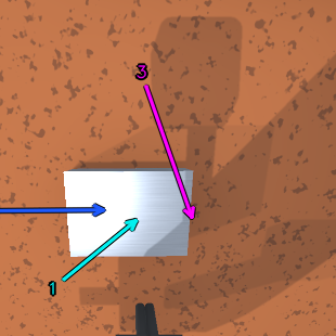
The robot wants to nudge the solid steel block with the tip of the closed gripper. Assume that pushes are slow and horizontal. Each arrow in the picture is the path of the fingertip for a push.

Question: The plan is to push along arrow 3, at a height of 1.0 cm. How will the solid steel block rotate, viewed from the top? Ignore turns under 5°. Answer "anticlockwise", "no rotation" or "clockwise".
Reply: clockwise
